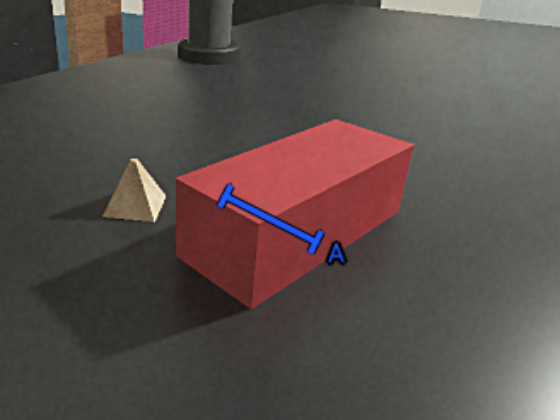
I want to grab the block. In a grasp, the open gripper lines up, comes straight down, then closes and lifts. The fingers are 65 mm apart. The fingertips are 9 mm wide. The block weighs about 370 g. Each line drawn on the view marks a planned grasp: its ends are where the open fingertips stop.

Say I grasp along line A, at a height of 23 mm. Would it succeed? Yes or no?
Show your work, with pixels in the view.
Open fingertips: (225, 196) and (315, 242)
Way in: clear.
The fingers overlap it by 26 mm from their tips.
Width at the pads: 57 mm
Once gripped, the pads press on it head-on.
Weight: about 370 g
Center of mass: (301, 197), 31 mm horizontally from the middle of where it's gripped
The pads can hold that.
Answer: Yes
